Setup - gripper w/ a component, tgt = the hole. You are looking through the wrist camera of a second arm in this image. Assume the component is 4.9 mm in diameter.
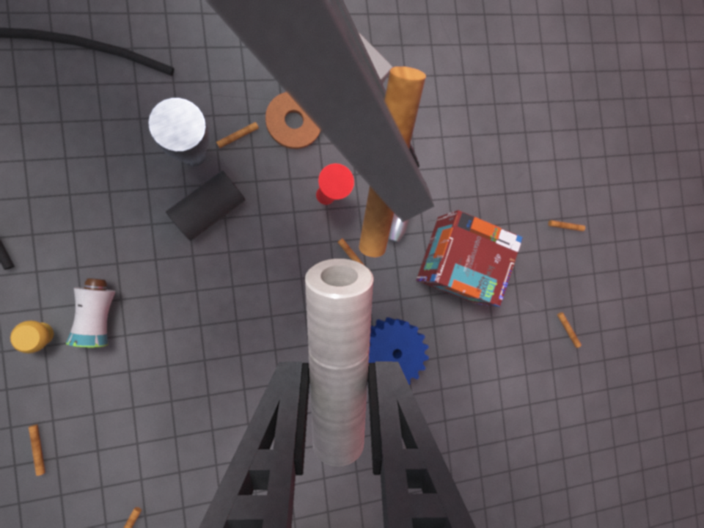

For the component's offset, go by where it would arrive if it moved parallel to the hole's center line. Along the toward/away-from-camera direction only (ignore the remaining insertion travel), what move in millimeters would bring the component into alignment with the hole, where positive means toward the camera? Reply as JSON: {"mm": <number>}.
{"mm": 4.5}
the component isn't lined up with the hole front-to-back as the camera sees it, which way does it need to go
forward, toward the camera
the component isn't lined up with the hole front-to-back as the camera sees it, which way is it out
back, away from the camera
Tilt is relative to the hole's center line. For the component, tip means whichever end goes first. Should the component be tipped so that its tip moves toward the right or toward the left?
Its tip should move toward the right.
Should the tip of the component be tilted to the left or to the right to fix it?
The tip should be tilted to the right.
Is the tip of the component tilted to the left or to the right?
The tip is tilted to the left.
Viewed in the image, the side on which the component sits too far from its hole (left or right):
Right
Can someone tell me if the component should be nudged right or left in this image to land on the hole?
It should be nudged left.
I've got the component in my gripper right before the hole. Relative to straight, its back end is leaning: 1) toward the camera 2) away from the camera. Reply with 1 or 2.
1
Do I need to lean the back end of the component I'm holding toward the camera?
No.
